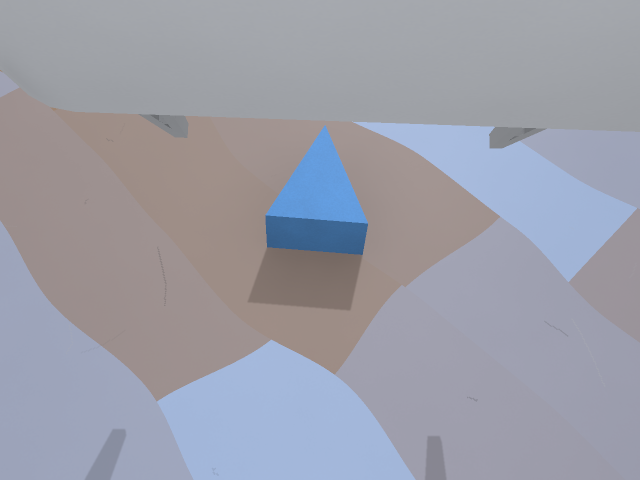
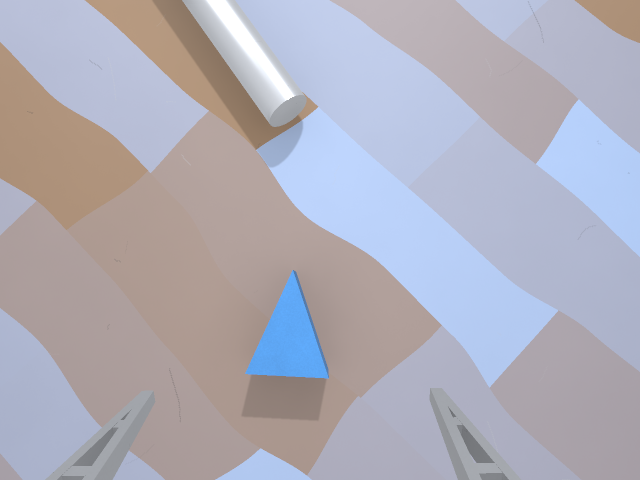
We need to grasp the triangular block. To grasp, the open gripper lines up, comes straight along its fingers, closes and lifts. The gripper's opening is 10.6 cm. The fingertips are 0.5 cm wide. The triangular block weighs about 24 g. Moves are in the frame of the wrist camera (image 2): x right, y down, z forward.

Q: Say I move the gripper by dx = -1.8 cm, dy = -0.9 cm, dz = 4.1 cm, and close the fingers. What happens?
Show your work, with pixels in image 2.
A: Open fingertips: (154, 343) and (369, 341)
Their height above the table: 3.1 cm
Way in: clear.
Between the pads: nothing. They close 0.7 cm short of it.
Answer: The fingers miss it, and close on air.
